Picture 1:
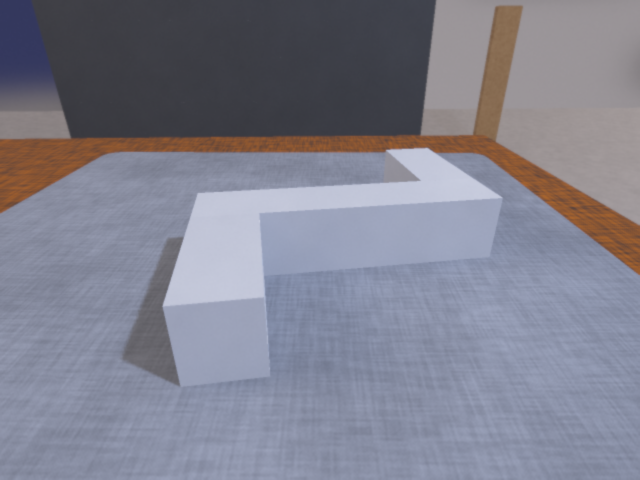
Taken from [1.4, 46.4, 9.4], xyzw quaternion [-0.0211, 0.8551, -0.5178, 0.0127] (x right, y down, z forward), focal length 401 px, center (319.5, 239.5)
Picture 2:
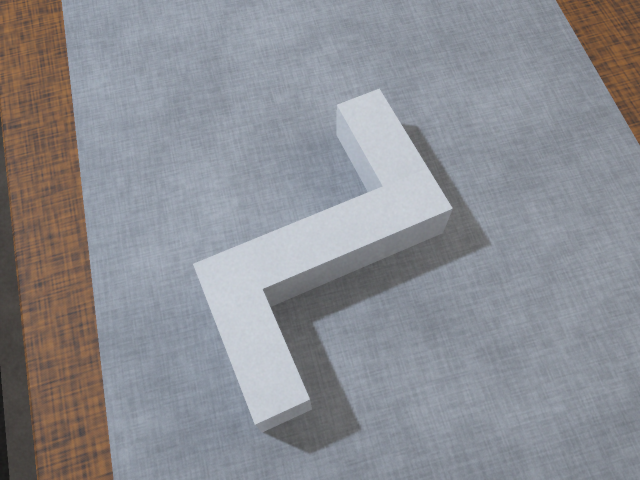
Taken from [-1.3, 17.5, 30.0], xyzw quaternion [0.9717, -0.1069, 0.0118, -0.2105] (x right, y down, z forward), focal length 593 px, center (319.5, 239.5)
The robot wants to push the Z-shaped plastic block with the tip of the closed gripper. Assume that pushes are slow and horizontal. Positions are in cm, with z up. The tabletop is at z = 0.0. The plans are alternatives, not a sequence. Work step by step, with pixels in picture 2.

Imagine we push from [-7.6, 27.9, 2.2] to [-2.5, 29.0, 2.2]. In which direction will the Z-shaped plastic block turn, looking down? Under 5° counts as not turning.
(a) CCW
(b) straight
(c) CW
Center of mass: [325, 247]
Path: [163, 311] to [261, 270]
Looking along the push, its line passes 0.1 cm right of the center of mass.
That leaves almost no lever to turn it.
Answer: b

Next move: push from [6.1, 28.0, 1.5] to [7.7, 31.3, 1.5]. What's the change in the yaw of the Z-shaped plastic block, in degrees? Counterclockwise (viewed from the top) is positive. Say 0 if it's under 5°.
Center of mass: [325, 247]
Path: [429, 257] to [441, 196]
Looking along the push, its line passes 5.4 cm right of the center of mass.
Pushing on the right turns it counterclockwise.
Answer: 14
